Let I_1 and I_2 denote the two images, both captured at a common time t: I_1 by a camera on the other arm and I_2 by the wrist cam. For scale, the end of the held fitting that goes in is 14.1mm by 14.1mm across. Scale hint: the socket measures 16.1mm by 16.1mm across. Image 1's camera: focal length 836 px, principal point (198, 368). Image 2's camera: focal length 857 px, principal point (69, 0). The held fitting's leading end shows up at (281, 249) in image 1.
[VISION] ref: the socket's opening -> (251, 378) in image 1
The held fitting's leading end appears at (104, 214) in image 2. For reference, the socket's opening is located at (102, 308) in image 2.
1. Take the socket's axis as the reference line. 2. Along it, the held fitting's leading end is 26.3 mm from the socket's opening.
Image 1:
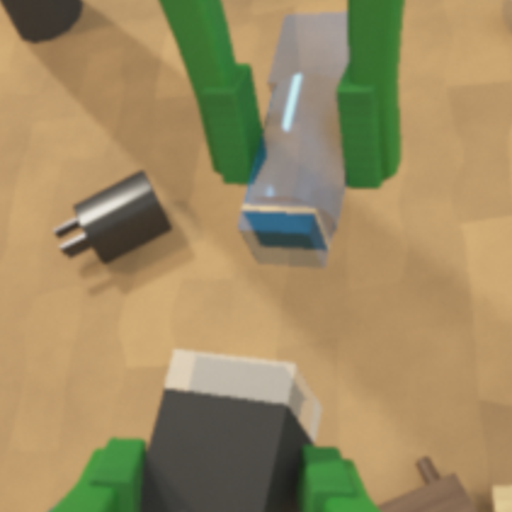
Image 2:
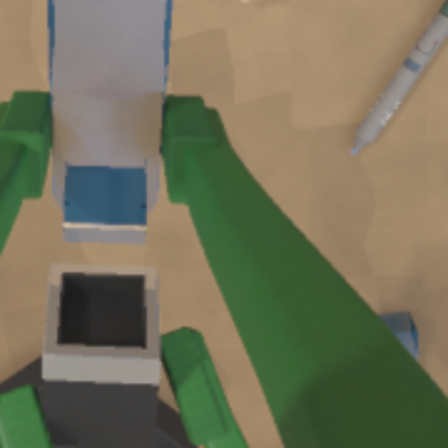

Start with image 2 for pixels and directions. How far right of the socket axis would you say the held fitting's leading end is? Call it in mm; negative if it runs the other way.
0
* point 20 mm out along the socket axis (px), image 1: (274, 279)
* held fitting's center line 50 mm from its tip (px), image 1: (332, 37)
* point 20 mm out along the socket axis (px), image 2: (104, 238)
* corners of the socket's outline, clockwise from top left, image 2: (64, 274), (142, 277), (144, 346), (59, 342)
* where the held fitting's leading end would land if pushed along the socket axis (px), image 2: (102, 308)
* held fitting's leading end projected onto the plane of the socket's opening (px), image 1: (251, 378)
